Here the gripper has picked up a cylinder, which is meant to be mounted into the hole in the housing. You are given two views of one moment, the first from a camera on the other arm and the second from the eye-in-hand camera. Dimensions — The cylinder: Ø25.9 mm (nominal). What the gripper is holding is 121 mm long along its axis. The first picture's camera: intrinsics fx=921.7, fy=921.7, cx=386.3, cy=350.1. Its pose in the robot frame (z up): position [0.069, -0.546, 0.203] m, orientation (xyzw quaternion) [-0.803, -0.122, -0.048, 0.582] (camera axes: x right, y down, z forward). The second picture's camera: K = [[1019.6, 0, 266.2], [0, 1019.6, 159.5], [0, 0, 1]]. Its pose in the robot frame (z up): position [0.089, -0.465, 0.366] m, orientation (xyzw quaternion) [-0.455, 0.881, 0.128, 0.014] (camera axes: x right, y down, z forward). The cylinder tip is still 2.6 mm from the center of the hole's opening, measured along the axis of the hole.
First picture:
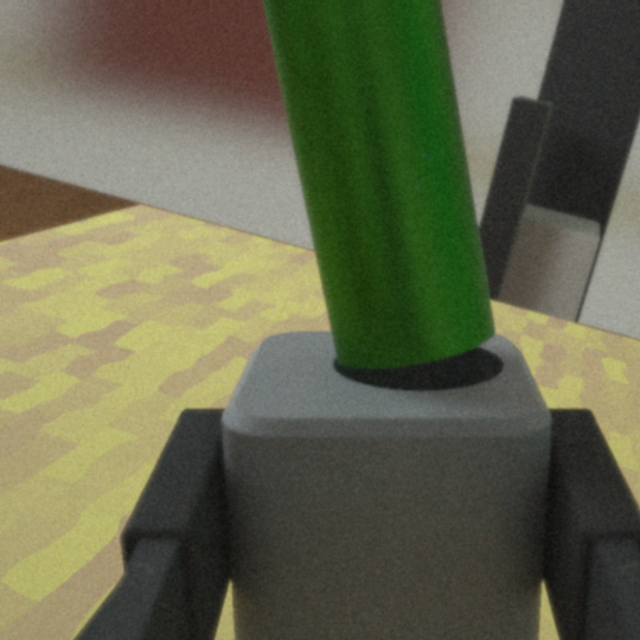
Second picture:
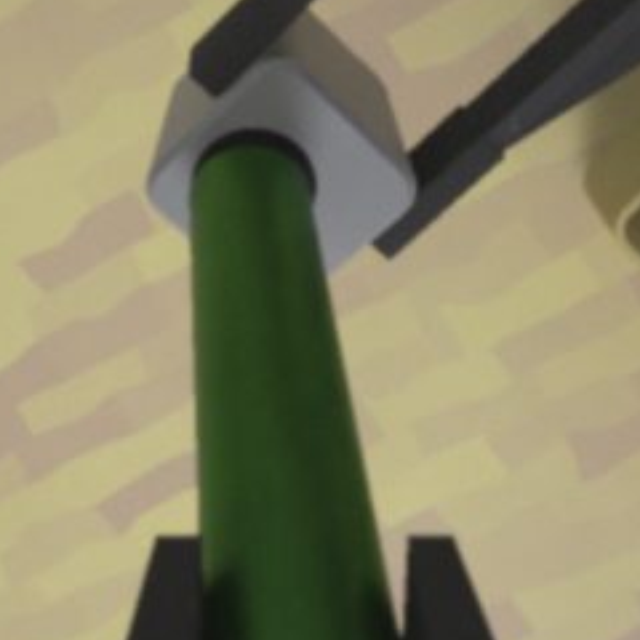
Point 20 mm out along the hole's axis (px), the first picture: (419, 238)
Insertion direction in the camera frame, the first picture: [0.00, 0.96, 0.30]
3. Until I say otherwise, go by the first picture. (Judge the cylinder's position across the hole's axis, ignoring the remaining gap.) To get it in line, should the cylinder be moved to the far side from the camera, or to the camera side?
To the camera side, 2 mm.
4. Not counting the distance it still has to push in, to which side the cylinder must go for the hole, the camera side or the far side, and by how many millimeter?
To the camera side, 2 mm.
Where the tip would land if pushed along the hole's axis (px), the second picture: (249, 192)
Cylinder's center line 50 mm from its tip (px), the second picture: (268, 363)
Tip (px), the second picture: (249, 198)
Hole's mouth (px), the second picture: (254, 186)
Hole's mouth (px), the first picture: (418, 362)
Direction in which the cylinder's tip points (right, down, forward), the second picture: [-0.08, -0.54, 0.84]
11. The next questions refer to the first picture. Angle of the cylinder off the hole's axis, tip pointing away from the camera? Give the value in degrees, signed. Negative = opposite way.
-3
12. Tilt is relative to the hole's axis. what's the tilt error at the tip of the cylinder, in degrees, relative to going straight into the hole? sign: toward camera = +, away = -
+3°
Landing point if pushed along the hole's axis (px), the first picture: (415, 359)
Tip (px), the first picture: (415, 343)
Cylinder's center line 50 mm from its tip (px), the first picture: (355, 21)
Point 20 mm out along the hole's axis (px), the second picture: (252, 228)
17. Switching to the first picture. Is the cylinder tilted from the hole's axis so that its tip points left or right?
Right
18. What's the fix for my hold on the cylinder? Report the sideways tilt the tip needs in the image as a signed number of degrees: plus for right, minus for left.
-11°
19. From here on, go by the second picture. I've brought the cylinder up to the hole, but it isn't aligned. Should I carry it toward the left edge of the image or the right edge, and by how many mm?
The right edge, 1 mm
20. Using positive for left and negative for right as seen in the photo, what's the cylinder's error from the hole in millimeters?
+1 mm
